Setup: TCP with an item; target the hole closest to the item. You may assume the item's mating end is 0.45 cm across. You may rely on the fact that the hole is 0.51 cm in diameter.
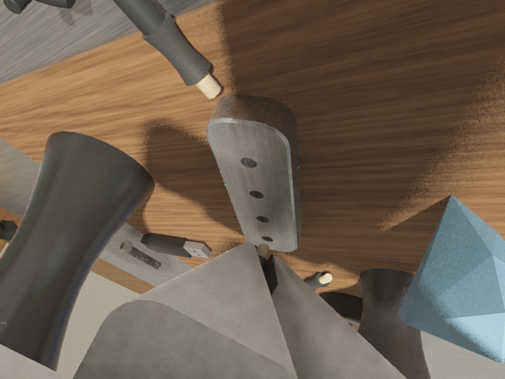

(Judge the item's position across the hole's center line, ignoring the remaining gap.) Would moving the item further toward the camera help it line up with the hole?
Yes
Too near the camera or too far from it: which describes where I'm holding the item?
Too far from it.
